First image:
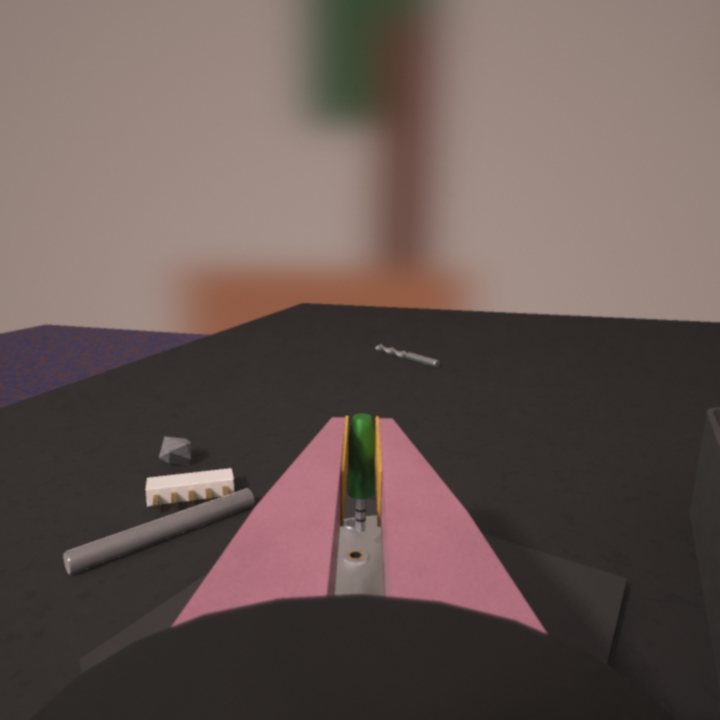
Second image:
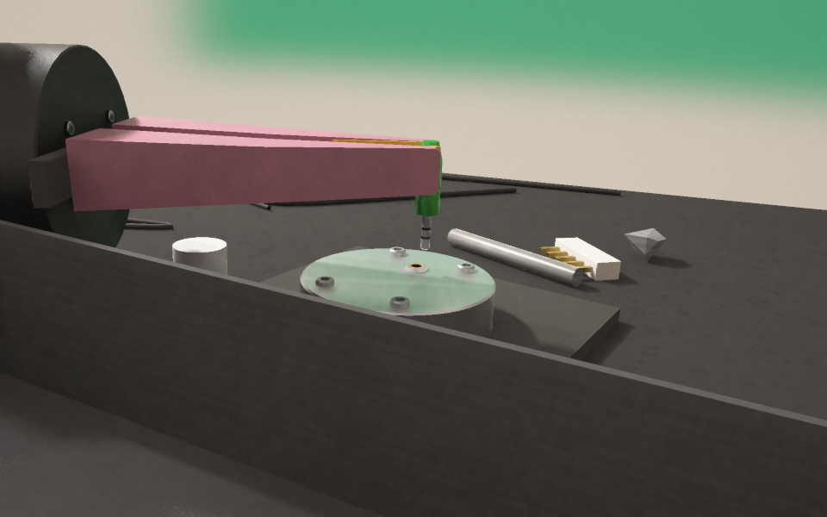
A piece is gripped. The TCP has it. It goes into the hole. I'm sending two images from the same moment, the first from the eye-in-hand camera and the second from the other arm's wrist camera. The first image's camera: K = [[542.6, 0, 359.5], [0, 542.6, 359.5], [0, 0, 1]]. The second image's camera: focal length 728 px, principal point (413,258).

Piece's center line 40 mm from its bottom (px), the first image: (362,418)
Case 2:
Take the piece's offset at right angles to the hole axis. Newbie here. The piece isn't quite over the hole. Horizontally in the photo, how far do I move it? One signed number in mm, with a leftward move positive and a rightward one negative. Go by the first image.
+1.5 mm
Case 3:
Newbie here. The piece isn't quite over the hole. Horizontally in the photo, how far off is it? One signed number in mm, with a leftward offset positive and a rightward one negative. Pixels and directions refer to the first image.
-1.5 mm
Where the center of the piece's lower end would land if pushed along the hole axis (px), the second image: (423,267)
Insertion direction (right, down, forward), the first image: [-0.01, 0.97, 0.23]
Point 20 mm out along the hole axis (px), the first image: (356,500)
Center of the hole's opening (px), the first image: (355,555)
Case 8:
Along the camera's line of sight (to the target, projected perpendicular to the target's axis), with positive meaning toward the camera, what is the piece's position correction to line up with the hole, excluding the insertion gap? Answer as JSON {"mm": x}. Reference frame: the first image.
{"mm": 2.8}
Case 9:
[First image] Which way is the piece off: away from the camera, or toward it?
away
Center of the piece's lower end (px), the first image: (360,530)
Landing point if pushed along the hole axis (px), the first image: (360,550)
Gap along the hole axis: 7.4 mm
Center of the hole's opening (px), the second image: (416,265)
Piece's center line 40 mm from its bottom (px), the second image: (431,143)
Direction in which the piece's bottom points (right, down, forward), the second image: [-0.05, 0.95, 0.30]
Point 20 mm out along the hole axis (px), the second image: (419,215)
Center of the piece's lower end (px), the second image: (424,248)
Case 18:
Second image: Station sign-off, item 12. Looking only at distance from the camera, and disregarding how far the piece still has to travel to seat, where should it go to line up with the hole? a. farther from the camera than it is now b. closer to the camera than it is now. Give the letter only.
a
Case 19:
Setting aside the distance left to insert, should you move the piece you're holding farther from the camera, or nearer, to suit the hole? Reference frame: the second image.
Farther
